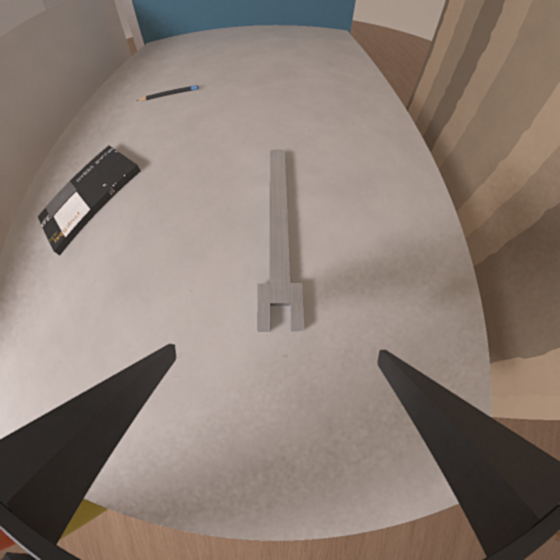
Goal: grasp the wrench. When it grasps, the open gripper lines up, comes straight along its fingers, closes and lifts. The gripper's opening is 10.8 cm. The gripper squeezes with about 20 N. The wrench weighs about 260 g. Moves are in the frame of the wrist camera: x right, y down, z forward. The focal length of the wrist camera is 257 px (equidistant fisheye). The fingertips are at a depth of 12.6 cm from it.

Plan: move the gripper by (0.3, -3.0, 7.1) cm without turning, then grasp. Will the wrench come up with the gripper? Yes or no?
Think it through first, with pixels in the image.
Open fingertips: (212, 290) and (350, 294)
Their height above the table: 1.2 cm
Way in: clear.
Between the pads: nothing. They close 0.1 cm short of it.
Answer: No
